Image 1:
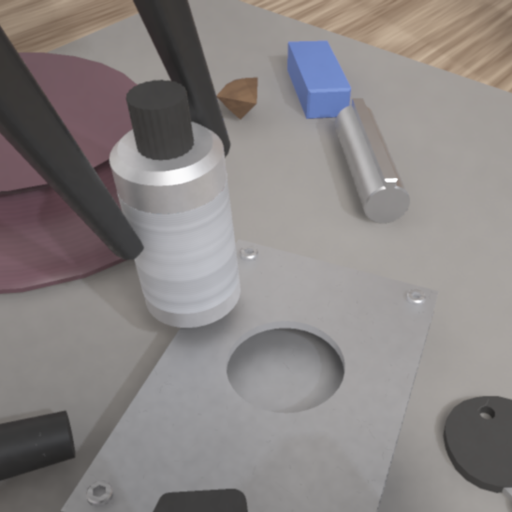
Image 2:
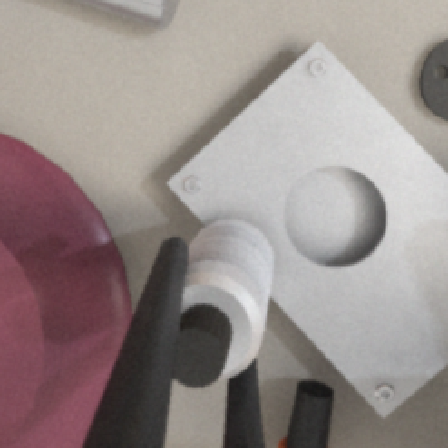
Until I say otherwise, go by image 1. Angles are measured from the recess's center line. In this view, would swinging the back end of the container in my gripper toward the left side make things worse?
Yes
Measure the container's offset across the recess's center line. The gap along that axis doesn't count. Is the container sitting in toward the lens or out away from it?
out
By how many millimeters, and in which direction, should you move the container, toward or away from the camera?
22.0 mm toward the camera
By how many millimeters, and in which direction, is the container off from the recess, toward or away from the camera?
22.0 mm away from the camera
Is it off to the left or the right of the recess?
left
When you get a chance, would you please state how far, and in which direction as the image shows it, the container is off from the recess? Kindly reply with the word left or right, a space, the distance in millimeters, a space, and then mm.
left 22.5 mm
